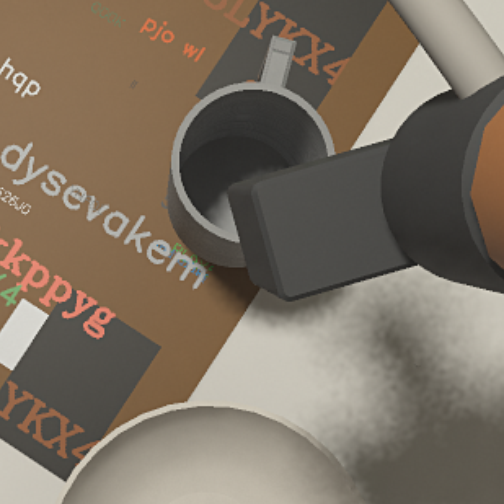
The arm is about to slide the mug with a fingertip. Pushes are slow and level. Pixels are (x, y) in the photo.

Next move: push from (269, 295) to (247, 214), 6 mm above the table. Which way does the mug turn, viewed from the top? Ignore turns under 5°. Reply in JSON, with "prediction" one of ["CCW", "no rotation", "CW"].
{"prediction": "no rotation"}
